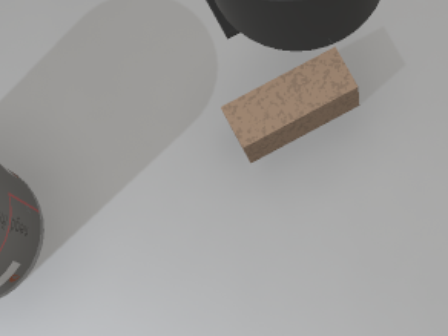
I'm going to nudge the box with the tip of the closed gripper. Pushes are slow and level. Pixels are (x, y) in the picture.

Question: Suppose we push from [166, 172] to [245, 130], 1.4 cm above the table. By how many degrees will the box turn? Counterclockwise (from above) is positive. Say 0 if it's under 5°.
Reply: 0
